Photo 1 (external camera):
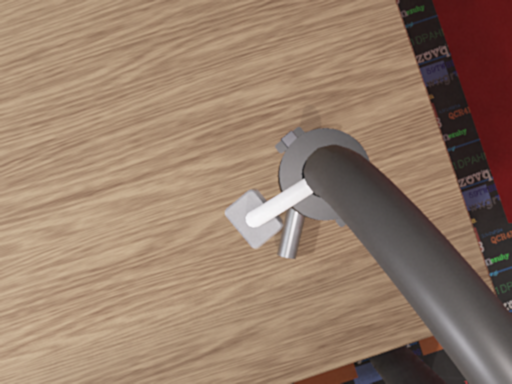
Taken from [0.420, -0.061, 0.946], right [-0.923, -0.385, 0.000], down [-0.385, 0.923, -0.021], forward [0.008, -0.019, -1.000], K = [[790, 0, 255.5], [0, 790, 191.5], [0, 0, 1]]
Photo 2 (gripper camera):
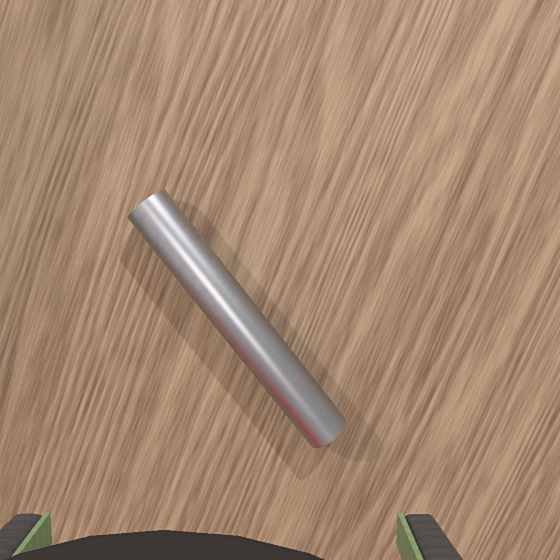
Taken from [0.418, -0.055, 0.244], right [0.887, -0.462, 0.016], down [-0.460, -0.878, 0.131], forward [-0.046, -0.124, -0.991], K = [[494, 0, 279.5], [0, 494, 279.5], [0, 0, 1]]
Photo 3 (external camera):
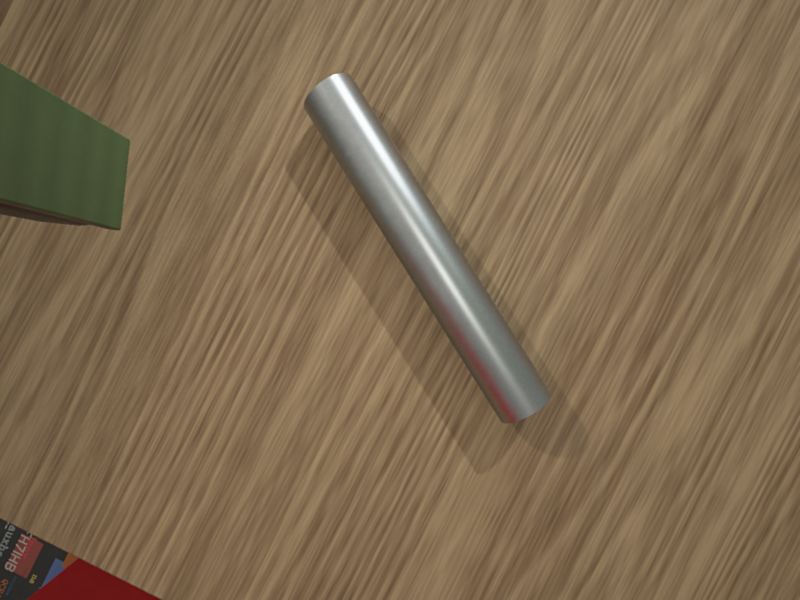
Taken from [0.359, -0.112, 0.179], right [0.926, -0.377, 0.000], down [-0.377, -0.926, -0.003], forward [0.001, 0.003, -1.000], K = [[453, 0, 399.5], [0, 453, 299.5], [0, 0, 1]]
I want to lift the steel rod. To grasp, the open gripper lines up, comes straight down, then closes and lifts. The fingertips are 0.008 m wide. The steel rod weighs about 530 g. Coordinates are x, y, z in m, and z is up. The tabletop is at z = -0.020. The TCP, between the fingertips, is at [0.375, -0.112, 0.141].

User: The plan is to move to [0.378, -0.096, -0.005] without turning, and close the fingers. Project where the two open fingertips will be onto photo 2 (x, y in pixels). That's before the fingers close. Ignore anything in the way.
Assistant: [163, 321] and [315, 322]

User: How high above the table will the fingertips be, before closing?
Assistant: 0.015 m

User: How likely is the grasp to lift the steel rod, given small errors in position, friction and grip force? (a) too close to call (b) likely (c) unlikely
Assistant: c

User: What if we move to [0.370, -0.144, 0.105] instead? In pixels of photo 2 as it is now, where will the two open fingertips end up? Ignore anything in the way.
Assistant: [143, 548] and [397, 548]

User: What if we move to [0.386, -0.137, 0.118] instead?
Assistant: [165, 533] and [446, 533]
